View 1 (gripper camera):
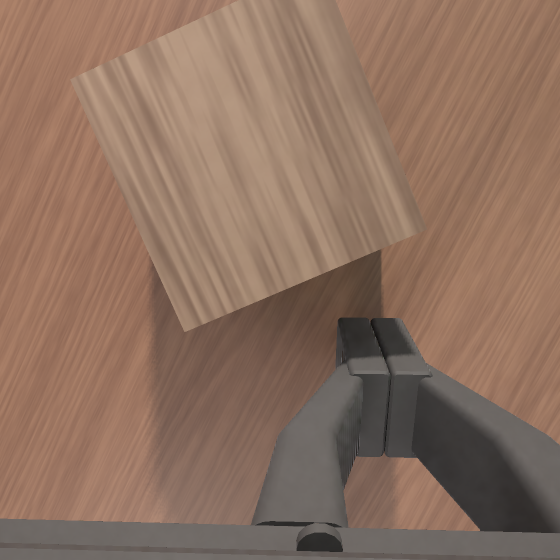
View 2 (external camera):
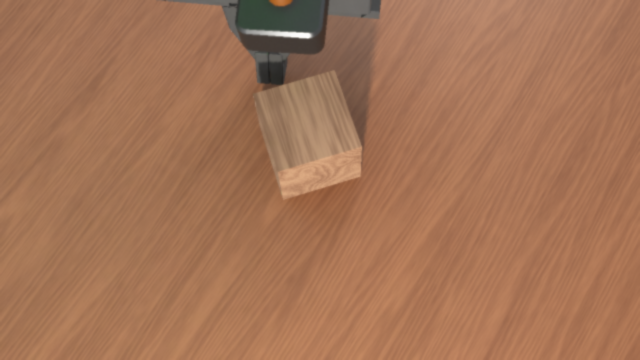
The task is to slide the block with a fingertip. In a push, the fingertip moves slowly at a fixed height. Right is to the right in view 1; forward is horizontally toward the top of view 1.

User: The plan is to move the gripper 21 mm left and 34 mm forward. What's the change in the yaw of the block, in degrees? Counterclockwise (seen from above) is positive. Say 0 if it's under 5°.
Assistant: 0
